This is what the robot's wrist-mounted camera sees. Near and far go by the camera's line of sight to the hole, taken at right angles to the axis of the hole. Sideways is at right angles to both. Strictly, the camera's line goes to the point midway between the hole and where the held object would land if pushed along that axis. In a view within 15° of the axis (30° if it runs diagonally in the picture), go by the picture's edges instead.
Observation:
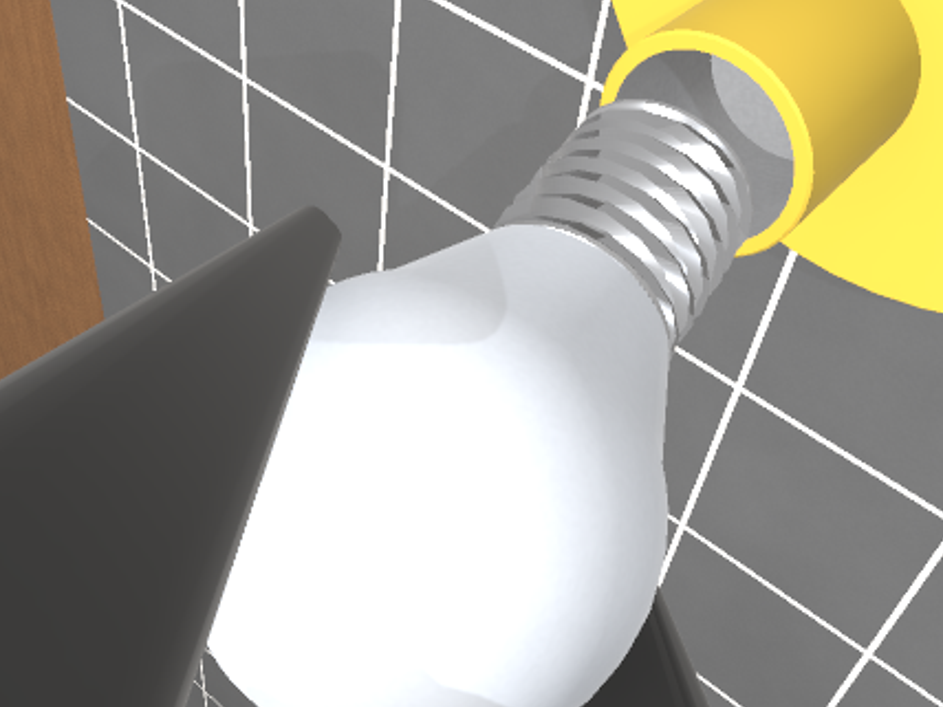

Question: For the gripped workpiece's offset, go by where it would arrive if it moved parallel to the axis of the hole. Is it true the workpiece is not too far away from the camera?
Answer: No
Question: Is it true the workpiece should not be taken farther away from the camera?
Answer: Yes
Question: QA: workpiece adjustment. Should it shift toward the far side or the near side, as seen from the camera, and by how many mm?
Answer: Near side, 1.7 mm
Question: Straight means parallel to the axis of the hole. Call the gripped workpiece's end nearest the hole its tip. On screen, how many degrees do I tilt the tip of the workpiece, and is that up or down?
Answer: 11°, down
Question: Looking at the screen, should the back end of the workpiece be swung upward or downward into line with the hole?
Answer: upward
